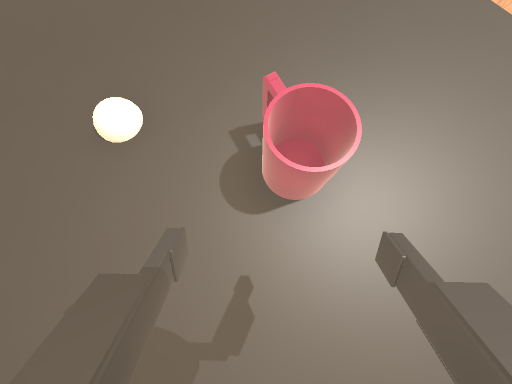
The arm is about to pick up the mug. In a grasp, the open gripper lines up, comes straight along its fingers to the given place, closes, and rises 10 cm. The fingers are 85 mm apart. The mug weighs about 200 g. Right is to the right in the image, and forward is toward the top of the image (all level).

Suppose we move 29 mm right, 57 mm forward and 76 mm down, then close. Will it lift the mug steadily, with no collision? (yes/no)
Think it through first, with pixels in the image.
Open fingertips: (254, 173) and (360, 175)
Their height above the table: 67 mm
Way in: clear.
The fingers overlap it by 19 mm from their tips.
They meet a corner or a slope.
That's too steep for friction to hold.
Answer: no
